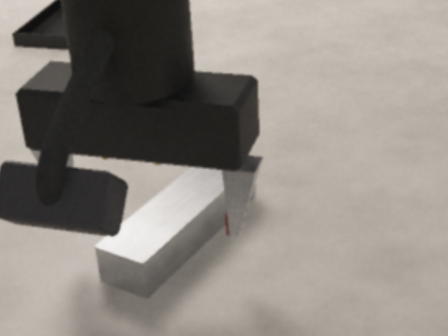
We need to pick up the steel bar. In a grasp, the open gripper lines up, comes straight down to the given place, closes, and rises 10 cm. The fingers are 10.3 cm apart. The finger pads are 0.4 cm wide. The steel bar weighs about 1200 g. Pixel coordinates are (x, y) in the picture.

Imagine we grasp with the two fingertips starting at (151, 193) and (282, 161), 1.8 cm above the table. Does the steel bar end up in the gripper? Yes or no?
No
